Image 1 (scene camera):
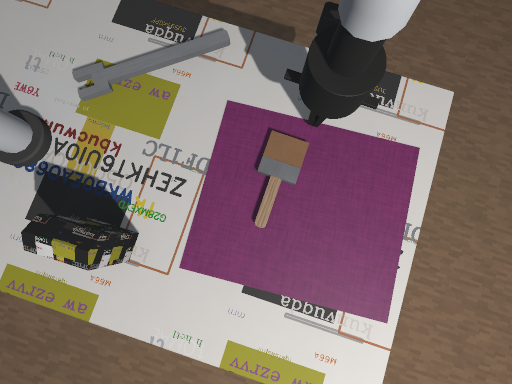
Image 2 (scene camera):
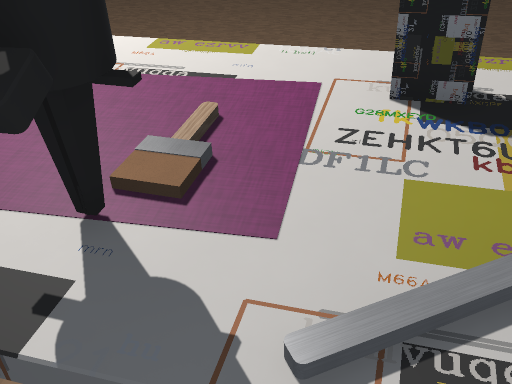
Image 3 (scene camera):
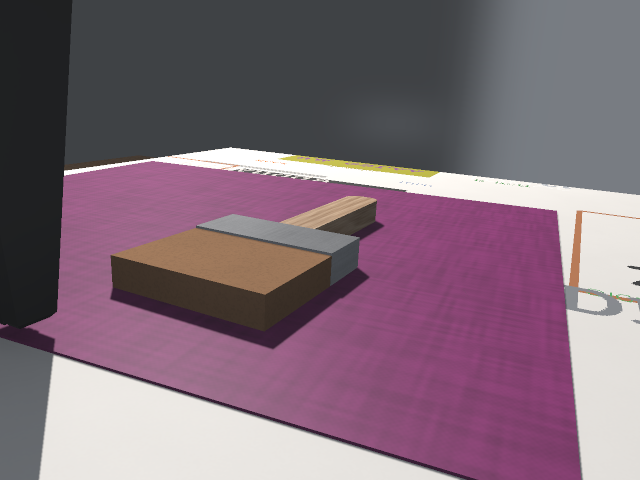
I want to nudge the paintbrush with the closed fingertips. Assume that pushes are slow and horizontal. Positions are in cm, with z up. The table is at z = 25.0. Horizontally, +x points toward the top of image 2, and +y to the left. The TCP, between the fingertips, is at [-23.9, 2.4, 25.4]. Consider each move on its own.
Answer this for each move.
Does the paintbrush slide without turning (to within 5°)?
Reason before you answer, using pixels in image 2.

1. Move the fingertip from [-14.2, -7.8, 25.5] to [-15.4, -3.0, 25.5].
Center of mass: [174, 151]
Path: [226, 144] to [173, 153]
The line of the push goes through the center of mass.
That leaves almost no lever to turn it.
Answer: Yes

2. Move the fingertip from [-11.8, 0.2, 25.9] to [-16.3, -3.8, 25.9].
Center of mass: [174, 151]
Path: [144, 131] to [180, 153]
Looking along the push, its line passes 0.1 cm right of the center of mass.
That leaves almost no lever to turn it.
Answer: Yes

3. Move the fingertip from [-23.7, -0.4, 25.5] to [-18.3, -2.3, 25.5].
Center of mass: [174, 151]
Path: [126, 207] to [161, 169]
Looking along the push, its line passes 0.2 cm right of the center of mass.
That leaves almost no lever to turn it.
Answer: Yes

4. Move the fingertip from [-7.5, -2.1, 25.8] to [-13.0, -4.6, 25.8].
Center of mass: [174, 151]
Path: [174, 111] to [193, 136]
Looking along the push, its line passes 2.3 cm left of the center of mass.
Pushing on the left turns it clockwise.
Answer: No

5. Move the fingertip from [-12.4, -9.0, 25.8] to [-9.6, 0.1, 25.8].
Center of mass: [174, 151]
Path: [240, 131] to [149, 121]
Looking along the push, its line passes 4.6 cm right of the center of mass.
Pushing on the right turns it counterclockwise.
Answer: No

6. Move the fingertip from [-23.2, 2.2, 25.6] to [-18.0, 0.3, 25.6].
Center of mass: [174, 151]
Path: [95, 204] to [131, 168]
Looking along the push, its line passes 2.3 cm left of the center of mass.
Pushing on the left turns it clockwise.
Answer: No
